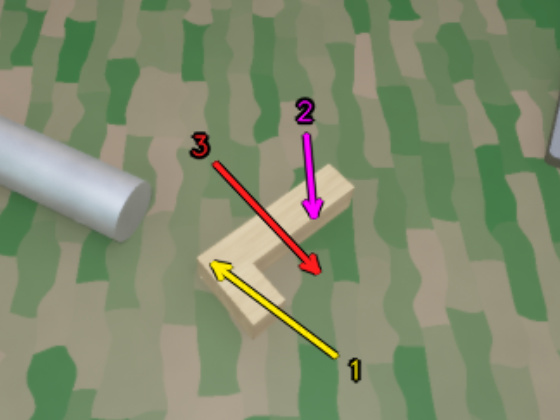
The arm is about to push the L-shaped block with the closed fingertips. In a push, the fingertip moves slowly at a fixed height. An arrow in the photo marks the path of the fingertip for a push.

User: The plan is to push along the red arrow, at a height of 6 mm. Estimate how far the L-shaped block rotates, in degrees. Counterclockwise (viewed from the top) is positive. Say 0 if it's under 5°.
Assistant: -46
